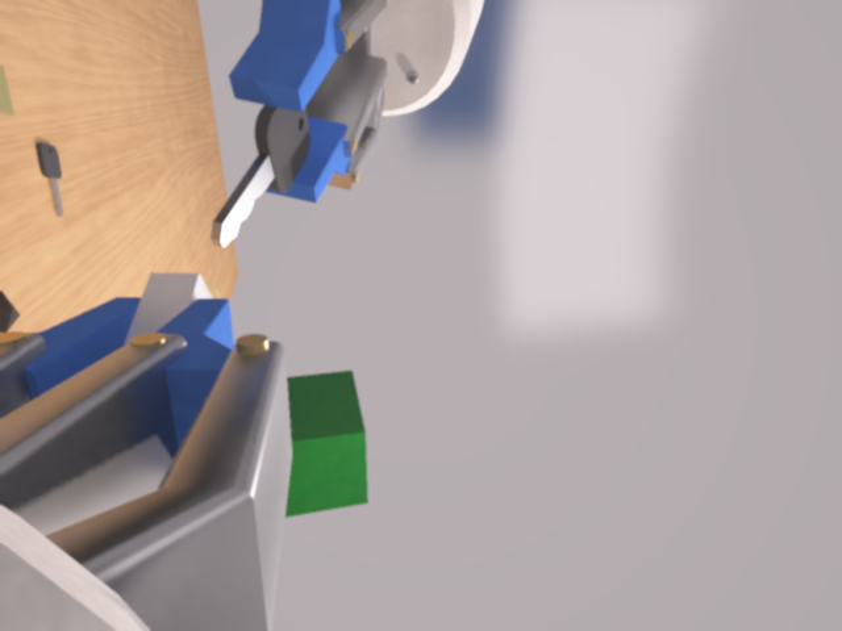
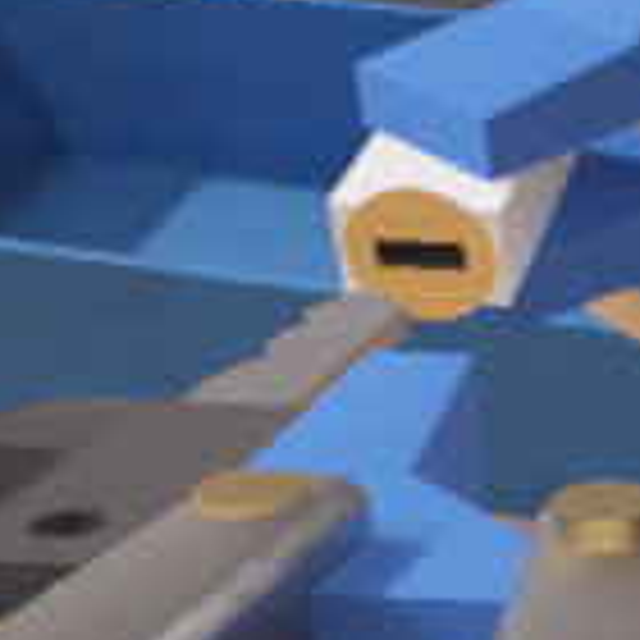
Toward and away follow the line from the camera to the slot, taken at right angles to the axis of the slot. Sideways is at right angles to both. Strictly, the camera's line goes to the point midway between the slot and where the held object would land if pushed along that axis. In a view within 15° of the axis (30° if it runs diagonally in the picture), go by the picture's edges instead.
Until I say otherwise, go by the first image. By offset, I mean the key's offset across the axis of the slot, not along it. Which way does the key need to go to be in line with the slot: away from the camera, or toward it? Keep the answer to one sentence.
It needs to go away from the camera.
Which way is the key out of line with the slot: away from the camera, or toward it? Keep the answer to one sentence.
It is out of line toward the camera.
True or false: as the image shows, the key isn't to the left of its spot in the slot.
True
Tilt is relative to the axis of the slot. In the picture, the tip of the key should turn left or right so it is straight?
right
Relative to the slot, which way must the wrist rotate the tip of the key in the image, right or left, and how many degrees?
Right, 13 degrees
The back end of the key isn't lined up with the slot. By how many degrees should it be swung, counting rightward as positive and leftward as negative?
-13°
